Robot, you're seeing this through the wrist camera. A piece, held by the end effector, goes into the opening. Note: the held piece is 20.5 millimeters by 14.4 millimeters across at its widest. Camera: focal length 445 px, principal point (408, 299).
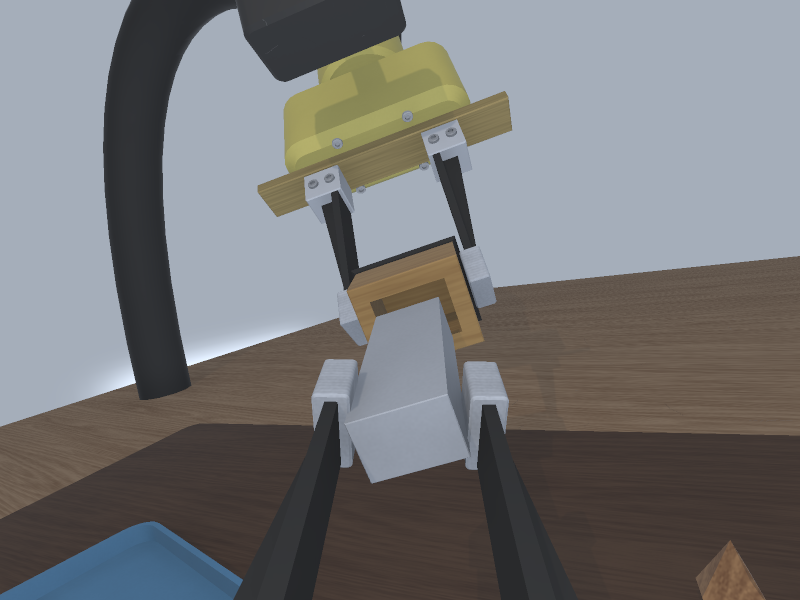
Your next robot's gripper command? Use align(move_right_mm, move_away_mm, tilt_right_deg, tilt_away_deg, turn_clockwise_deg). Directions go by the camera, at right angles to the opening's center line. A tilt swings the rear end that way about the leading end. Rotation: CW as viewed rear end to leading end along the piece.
align(0.3, -0.7, 0, 0, 0)

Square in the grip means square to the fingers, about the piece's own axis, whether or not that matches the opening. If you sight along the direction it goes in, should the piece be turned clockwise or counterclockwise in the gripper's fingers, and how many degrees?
Clockwise, 20 degrees

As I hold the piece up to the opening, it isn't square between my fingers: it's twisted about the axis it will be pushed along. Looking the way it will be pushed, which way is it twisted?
Counterclockwise

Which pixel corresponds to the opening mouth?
(416, 316)

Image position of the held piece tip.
(414, 327)

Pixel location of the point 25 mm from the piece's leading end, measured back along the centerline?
(412, 362)

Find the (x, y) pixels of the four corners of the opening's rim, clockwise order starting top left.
(369, 302), (444, 277), (462, 331), (390, 353)

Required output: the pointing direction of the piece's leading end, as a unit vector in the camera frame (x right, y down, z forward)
[0.04, -0.31, 0.95]

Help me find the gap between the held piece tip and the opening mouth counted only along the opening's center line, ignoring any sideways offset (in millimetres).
7 mm

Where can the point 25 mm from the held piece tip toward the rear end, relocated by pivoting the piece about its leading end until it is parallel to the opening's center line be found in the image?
(412, 362)

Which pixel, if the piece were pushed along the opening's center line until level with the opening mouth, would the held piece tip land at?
(415, 318)
